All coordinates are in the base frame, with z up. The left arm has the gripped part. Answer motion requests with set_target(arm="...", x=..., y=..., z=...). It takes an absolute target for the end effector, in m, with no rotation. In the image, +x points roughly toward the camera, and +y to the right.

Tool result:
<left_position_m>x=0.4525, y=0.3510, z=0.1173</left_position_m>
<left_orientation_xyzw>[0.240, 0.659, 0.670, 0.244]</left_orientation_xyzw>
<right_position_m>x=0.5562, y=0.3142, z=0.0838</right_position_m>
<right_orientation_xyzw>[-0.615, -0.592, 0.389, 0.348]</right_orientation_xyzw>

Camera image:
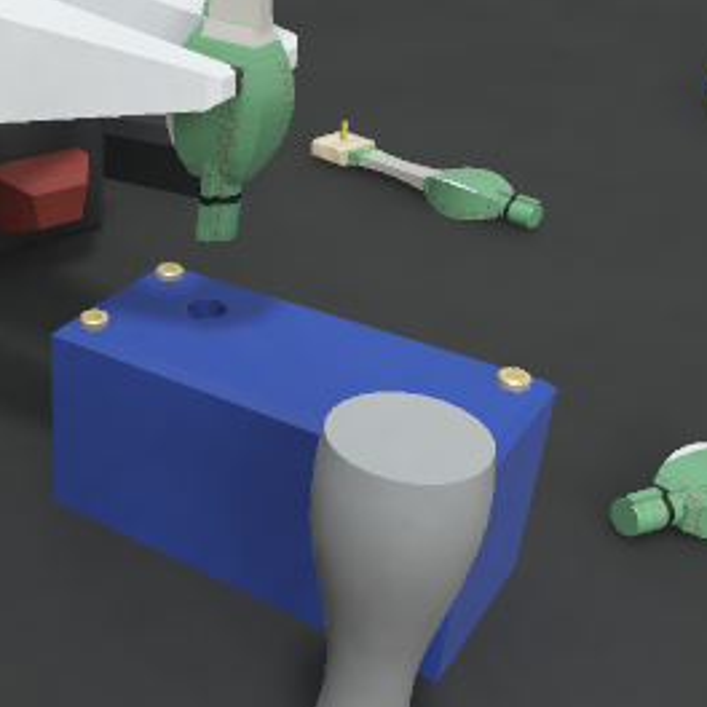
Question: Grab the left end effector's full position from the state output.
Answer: x=0.4525, y=0.3510, z=0.1173
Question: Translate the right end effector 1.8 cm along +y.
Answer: set_target(arm="right", x=0.5562, y=0.3322, z=0.0838)
